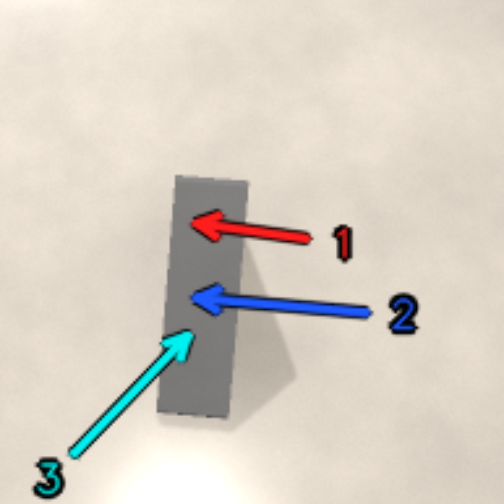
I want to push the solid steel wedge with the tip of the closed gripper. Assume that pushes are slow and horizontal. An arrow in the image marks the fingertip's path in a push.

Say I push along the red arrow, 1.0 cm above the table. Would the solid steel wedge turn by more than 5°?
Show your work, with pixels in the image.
The push goes from [306, 238] to [196, 223].
In the image, it goes mostly left.
The center of mass is at [203, 275].
The push's line passes above the center of mass.
Pushing left, above the center of mass, turns it counterclockwise.
Answer: Yes
